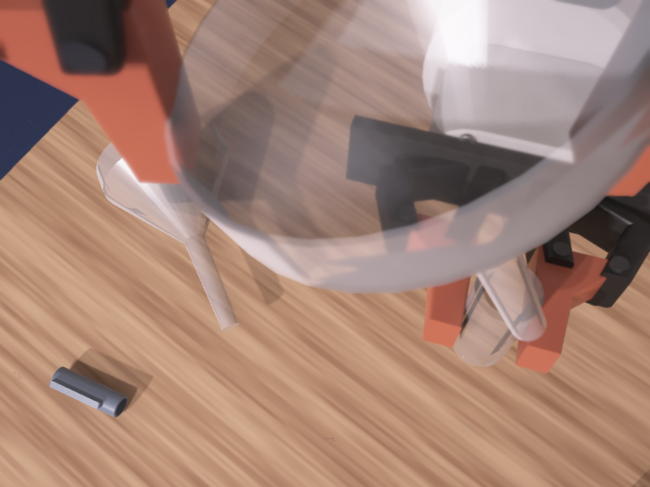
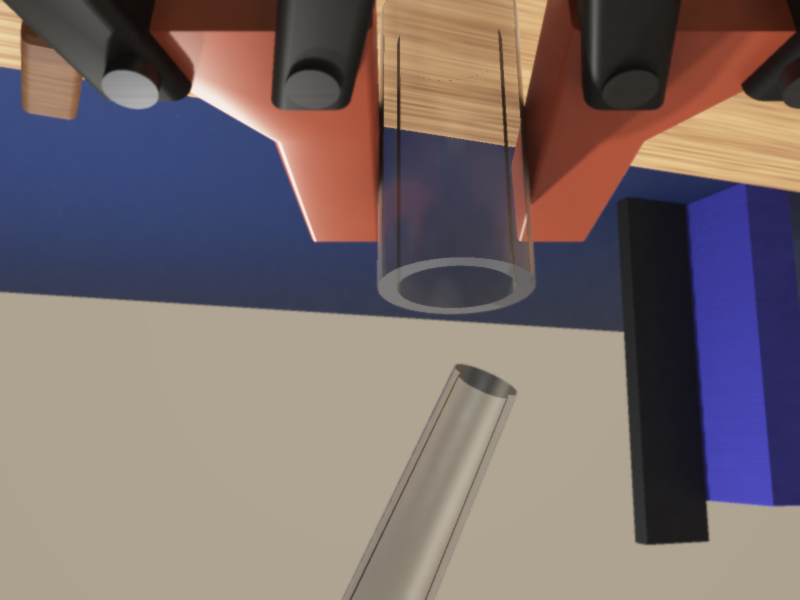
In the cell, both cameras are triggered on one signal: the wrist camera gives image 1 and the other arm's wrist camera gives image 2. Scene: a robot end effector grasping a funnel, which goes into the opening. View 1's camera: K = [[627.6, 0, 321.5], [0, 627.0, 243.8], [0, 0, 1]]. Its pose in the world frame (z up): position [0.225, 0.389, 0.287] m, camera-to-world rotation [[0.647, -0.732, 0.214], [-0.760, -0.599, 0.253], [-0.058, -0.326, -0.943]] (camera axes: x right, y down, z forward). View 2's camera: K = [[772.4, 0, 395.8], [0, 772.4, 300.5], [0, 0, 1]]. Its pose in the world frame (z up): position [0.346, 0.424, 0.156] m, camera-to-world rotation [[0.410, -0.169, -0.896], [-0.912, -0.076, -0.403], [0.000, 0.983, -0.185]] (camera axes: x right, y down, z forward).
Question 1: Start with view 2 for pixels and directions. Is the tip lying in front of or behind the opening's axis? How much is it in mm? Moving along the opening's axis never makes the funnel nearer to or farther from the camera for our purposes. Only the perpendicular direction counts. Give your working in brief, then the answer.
View 2: tip at (485,379), opening at (456,288)
View 1: tip at (527,324), opening at (509,291)
Let g be the gap along the axis, d the offset away from view 2's camera, and s the offset to the right in view 2
s ≈ 2.8 mm
In view 2 it looks 10.4 mm out along the axis: 0.93 g + 0.36 d - 0.01 s = 10.4
In view 1 it looks -4.2 mm out along the axis: 0.47 g - 0.8 d + 0.37 s = -4.2
Solving: g = 7.1 mm, d = 10.7 mm
Final answer: behind, 10.7 mm

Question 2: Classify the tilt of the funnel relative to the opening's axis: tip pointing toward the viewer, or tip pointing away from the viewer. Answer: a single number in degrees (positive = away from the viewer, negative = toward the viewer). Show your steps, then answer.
If it were straight, the funnel would be seen about 76° from end-on
It's seen about 77° from end-on
Its back end leans 77 - 76 = 1° away from the viewer, so its tip points toward the viewer
Final answer: -1

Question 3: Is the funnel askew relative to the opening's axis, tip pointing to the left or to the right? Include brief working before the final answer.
Tip at (485,379)
20 mm back along its center line: (411,547)
If it were straight, that would be at (493,567)
The difference has a component of 81.7 px to the left
At about 9.52 px/mm, that's 81.7 / 9.52 = 8.6 mm
Its back end leans asin(8.6 / 20) = 25° that way, so its tip points to the right
Final answer: right
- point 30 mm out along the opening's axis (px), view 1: (547,229)
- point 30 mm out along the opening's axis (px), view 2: (464,599)
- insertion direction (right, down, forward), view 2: [0.00, -0.94, 0.34]
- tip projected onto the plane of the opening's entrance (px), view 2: (483,320)
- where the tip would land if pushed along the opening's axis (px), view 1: (519,335)
